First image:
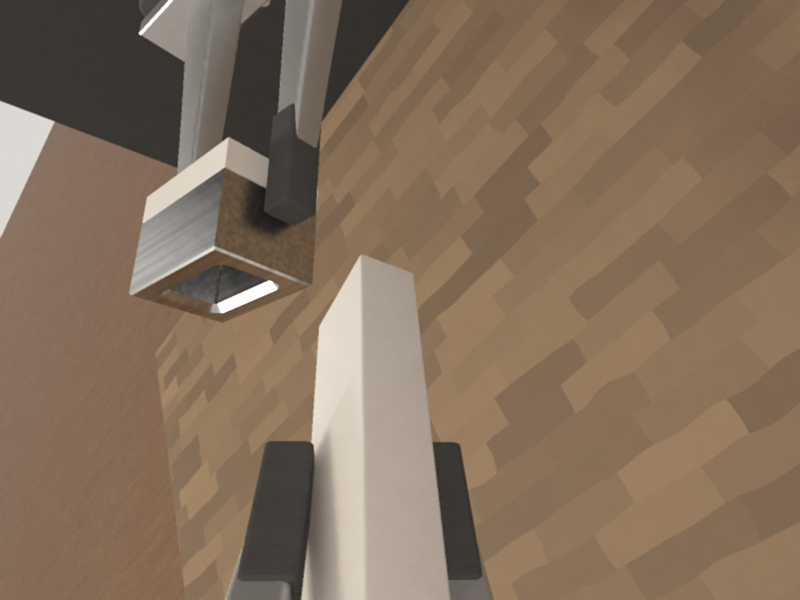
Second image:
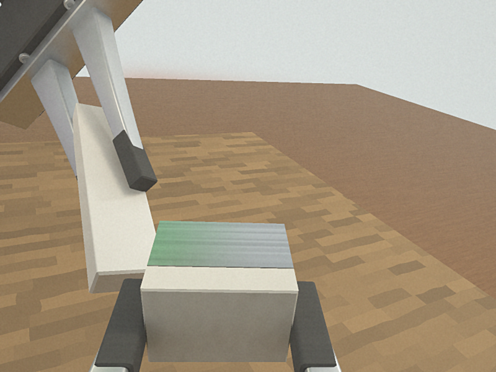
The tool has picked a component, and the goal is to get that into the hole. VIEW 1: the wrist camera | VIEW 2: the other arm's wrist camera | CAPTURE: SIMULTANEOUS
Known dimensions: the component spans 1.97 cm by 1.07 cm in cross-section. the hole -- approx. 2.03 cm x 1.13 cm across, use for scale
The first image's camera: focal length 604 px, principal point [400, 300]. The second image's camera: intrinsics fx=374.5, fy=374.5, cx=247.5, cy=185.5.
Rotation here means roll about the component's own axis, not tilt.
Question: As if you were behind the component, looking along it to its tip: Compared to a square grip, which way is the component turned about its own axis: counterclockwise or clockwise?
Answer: Clockwise
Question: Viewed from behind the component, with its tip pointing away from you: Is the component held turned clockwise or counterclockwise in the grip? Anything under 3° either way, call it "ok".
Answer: Clockwise
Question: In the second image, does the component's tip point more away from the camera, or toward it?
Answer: Toward
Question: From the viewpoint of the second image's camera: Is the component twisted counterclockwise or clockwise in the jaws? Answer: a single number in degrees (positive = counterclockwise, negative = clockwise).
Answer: 24
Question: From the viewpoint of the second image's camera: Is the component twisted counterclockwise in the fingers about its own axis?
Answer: Yes
